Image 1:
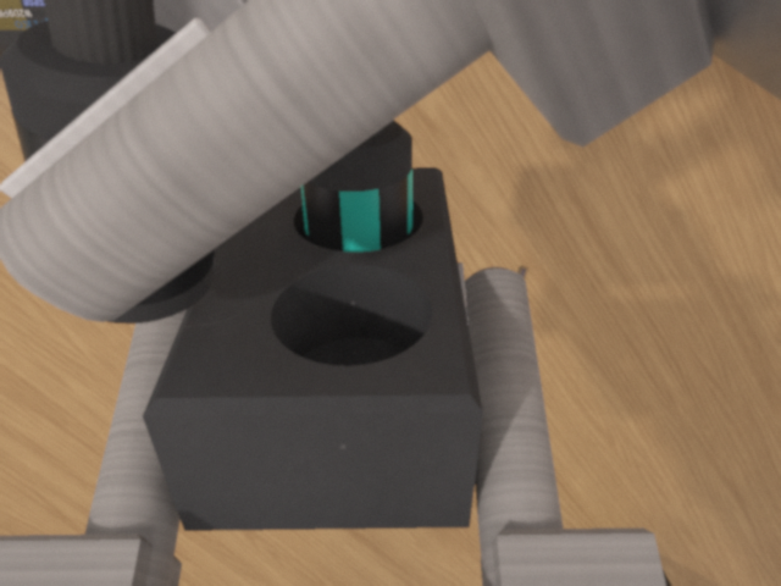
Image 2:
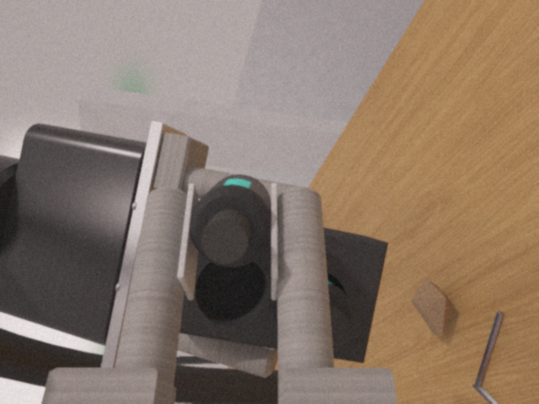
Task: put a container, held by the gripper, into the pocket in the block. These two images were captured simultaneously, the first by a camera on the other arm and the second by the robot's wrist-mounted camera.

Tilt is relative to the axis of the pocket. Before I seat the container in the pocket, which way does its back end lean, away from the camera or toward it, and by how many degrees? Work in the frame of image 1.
Toward the camera, by 7 degrees.
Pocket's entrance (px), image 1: (351, 310)
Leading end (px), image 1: (140, 282)
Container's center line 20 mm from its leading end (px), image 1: (123, 165)
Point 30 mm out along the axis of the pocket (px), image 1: (341, 135)
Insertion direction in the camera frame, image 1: [0.01, 0.80, 0.60]
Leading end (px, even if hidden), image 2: (239, 205)
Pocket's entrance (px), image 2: (232, 290)
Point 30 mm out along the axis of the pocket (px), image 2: (234, 314)
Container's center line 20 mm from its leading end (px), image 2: (234, 217)
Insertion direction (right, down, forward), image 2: [-0.11, -0.02, 0.99]
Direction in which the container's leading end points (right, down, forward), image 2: [0.01, -0.17, 0.99]
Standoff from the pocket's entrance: 9 mm
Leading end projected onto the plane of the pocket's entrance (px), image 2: (238, 204)
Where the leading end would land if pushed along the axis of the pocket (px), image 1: (154, 327)
